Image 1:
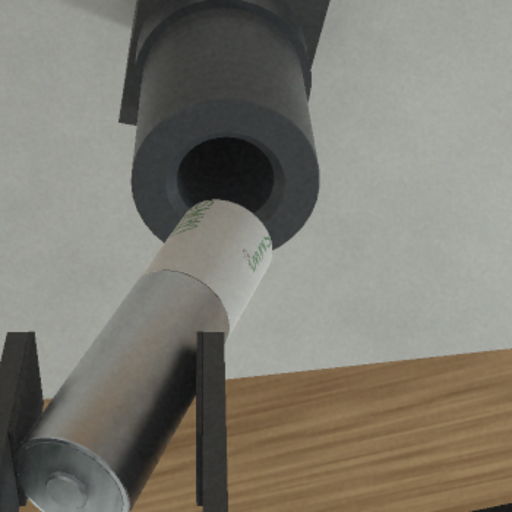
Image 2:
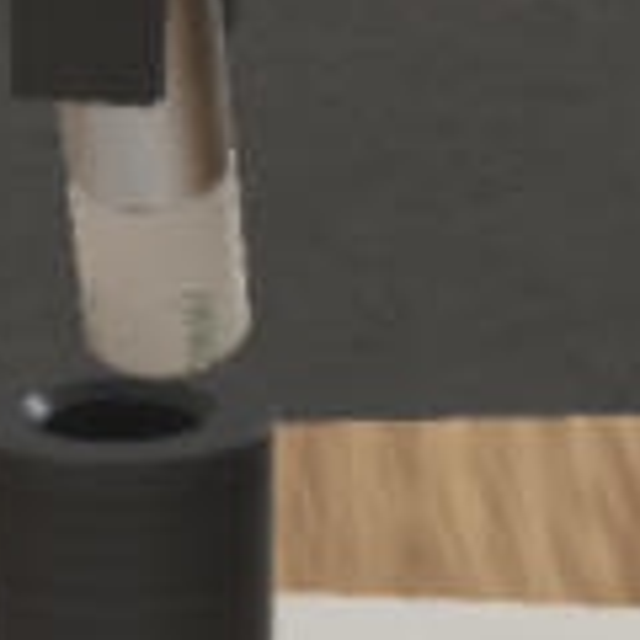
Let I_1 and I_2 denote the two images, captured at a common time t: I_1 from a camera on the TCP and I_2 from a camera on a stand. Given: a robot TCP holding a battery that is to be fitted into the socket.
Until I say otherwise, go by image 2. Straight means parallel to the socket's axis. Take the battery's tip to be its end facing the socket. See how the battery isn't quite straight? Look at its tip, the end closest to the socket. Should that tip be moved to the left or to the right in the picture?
Left
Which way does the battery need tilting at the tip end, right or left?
Left
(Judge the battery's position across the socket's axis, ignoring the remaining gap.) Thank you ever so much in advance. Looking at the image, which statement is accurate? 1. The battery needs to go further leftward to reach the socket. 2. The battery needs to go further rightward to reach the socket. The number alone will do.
1
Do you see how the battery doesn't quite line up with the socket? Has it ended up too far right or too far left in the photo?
It's ended up too far right.
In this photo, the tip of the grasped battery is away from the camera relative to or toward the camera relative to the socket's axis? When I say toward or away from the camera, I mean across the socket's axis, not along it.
toward
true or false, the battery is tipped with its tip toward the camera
false
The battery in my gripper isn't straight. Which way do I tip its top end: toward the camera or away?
Away from the camera.
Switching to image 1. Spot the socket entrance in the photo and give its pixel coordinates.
(225, 185)
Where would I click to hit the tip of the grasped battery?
(226, 241)
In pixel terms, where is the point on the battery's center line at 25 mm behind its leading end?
(176, 319)
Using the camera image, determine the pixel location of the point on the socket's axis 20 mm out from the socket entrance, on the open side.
(227, 243)
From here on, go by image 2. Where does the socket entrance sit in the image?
(118, 409)
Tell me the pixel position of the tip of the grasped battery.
(167, 327)
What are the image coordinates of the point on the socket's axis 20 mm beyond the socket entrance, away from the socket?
(117, 245)
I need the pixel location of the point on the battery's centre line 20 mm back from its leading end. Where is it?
(153, 188)
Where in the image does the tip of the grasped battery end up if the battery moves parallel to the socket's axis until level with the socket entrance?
(167, 413)
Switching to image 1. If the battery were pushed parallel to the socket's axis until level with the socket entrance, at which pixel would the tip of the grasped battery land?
(225, 211)
